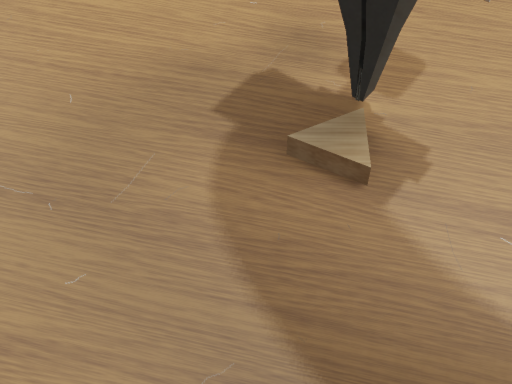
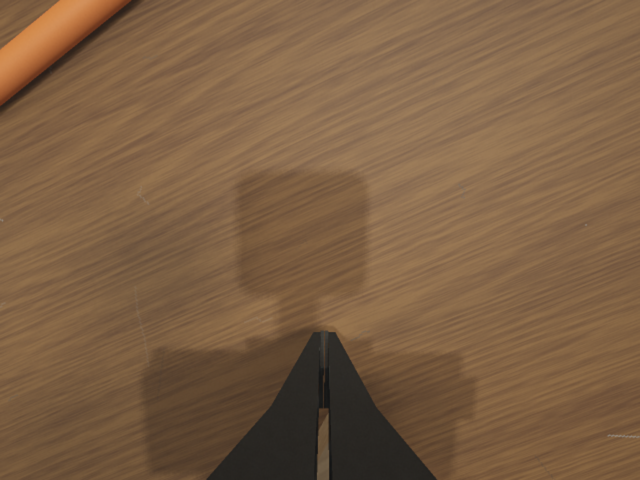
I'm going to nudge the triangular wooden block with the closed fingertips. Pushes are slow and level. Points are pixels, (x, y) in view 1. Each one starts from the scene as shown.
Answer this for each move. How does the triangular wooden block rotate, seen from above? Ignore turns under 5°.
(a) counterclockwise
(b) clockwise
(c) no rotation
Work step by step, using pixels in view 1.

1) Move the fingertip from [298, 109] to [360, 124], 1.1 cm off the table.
Center of mass: [339, 145]
Looking along the push, its line passes 1.9 cm left of the center of mass.
Pushing on the left turns it clockwise.
Answer: b

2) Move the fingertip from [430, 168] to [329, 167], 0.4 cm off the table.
Center of mass: [339, 145]
Looking along the push, its line passes 1.4 cm left of the center of mass.
Pushing on the left turns it clockwise.
Answer: b

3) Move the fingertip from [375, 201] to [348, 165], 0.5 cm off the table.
Center of mass: [339, 145]
Looking along the push, its line passes 0.2 cm left of the center of mass.
The fingertip meets that side 55° from head-on, so it slides along it, and the force ends up right of the center of mass.
That turns it counterclockwise.
Answer: a

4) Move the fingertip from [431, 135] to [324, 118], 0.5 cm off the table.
Center of mass: [339, 145]
Looking along the push, its line passes 2.4 cm right of the center of mass.
Pushing on the right turns it counterclockwise.
Answer: a

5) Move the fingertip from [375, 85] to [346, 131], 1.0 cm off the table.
Center of mass: [339, 145]
The line of the push goes through the center of mass.
The fingertip meets that side 38° from head-on, so it slides along it, and the force ends up left of the center of mass.
That turns it clockwise.
Answer: b

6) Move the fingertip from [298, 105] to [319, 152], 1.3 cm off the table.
Center of mass: [339, 145]
Looking along the push, its line passes 1.5 cm right of the center of mass.
Pushing on the right turns it counterclockwise.
Answer: a

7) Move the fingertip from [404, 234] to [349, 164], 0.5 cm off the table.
Center of mass: [339, 145]
Looking along the push, its line passes 0.1 cm left of the center of mass.
The fingertip meets that side 49° from head-on, so it slides along it, and the force ends up right of the center of mass.
That turns it counterclockwise.
Answer: a
